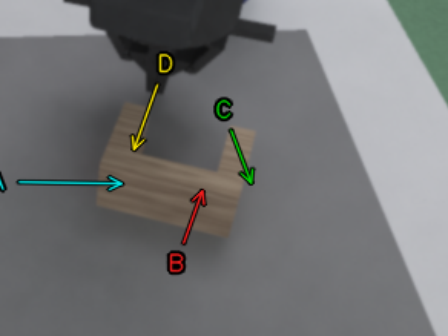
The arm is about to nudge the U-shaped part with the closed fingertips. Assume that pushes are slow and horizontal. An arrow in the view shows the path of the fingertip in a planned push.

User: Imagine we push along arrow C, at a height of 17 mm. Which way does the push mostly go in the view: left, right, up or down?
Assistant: down

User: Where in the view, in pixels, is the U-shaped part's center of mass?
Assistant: [173, 175]

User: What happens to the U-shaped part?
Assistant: It slides, and turns clockwise by about 35° (seen from above).
